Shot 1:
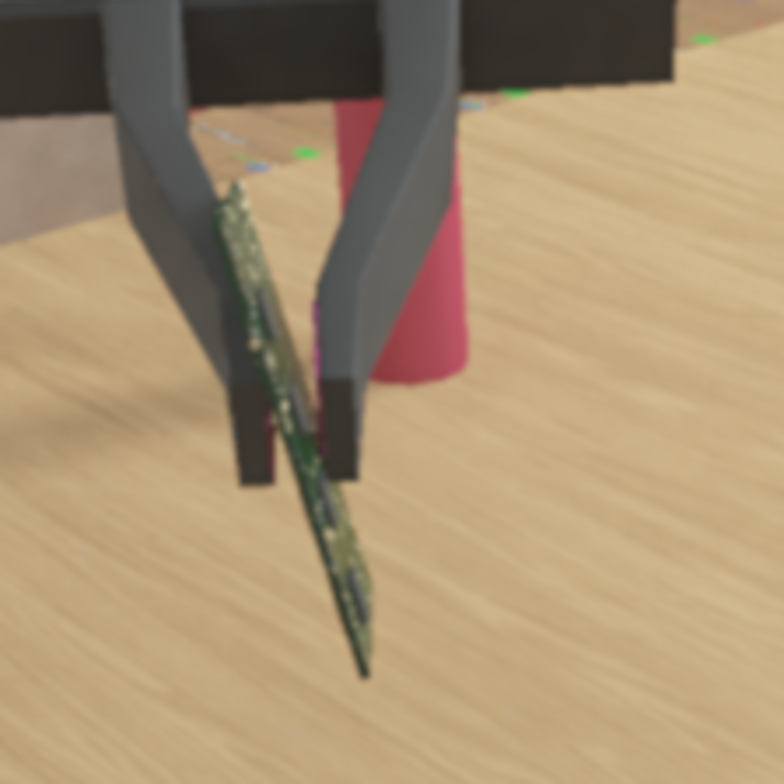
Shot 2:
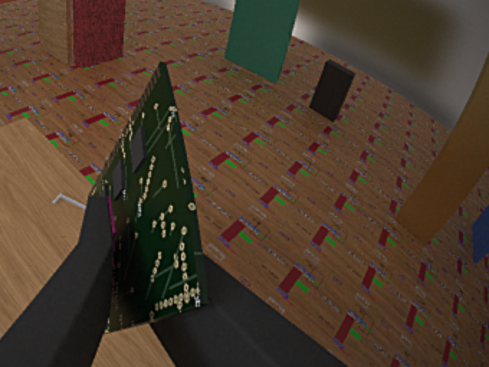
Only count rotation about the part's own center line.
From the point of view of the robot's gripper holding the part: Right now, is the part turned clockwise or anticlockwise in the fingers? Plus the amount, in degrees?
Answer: clockwise, 15°

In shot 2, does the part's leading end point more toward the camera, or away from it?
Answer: away

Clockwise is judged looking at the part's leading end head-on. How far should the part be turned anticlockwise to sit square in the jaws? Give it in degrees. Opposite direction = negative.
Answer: -15

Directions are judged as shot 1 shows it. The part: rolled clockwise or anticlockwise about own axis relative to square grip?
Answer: anticlockwise
